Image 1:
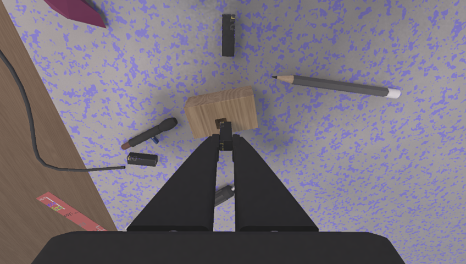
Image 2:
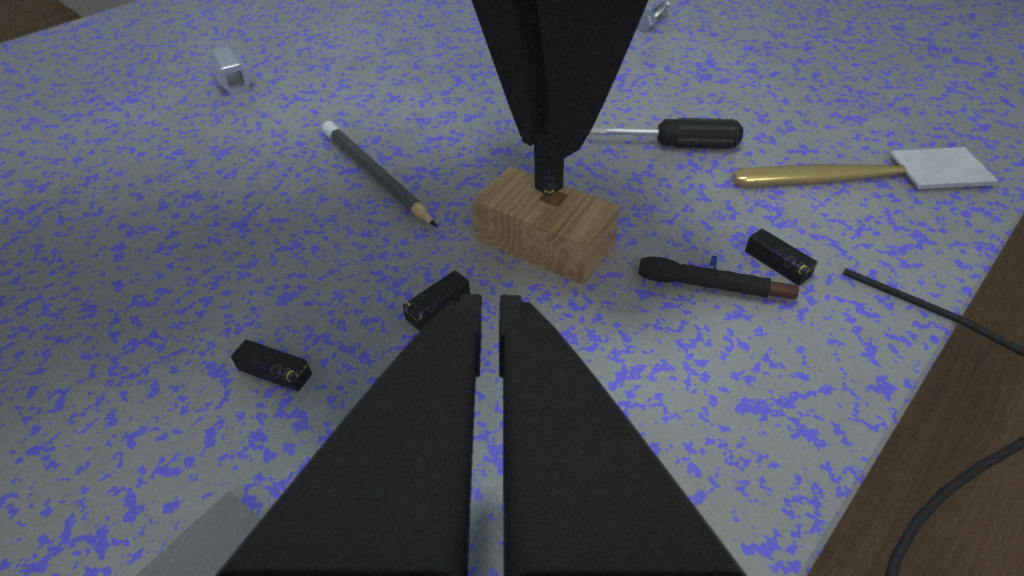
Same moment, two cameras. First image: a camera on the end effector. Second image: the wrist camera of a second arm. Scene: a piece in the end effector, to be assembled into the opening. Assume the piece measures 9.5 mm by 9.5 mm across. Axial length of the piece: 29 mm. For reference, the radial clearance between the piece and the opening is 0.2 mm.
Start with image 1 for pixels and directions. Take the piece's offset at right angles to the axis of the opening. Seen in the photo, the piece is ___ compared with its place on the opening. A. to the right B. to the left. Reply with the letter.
A

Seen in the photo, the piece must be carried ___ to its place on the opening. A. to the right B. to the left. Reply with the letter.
B

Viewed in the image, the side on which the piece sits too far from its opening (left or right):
Right

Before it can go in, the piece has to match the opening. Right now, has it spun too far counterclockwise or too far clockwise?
clockwise

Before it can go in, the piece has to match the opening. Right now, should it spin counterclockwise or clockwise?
counterclockwise

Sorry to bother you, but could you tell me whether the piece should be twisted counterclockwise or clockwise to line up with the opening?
Counterclockwise
